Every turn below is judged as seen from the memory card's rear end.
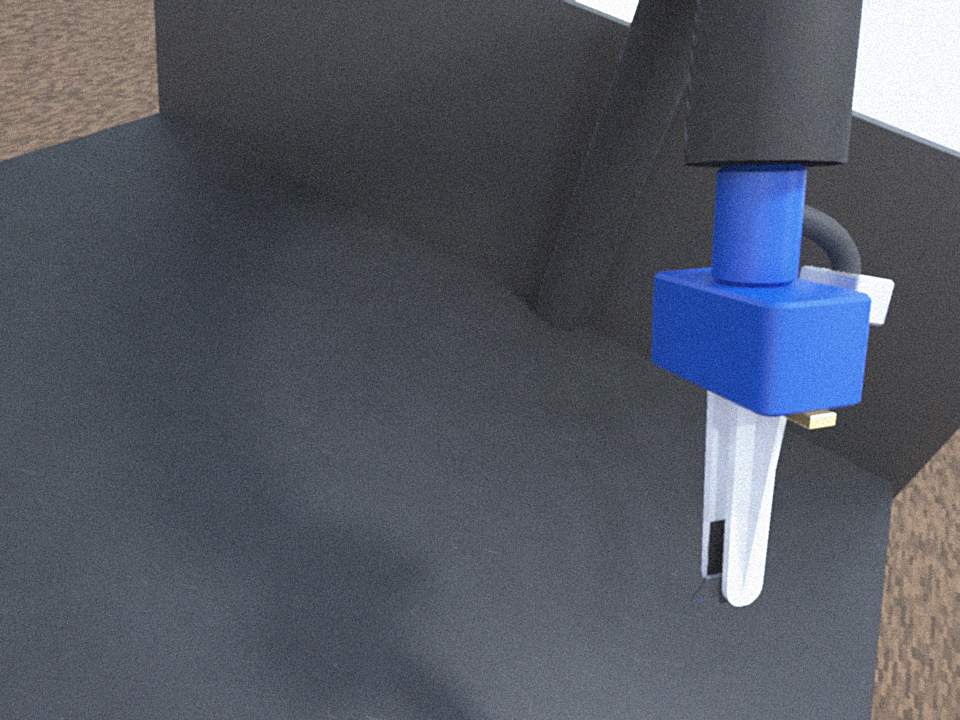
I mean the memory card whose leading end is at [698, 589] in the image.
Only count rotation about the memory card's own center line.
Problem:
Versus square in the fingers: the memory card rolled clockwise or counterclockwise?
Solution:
Counterclockwise
